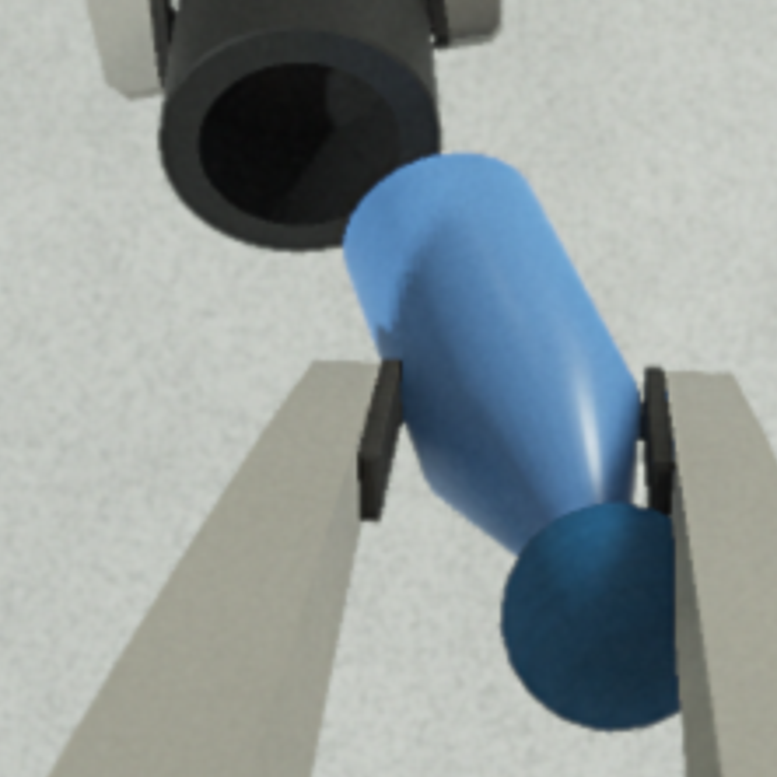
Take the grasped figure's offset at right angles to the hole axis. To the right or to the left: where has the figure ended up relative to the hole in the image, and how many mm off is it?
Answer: To the right, 14.4 mm

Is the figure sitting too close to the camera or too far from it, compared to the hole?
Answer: Too far

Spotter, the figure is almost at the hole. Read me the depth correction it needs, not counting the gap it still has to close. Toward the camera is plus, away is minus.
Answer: +7.0 mm

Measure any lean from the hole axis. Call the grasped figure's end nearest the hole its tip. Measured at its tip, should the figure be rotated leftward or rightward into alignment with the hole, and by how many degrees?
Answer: Rightward, 13°

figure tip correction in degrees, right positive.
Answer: 13

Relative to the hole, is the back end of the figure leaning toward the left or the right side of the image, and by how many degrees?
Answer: Toward the right side, 13 degrees
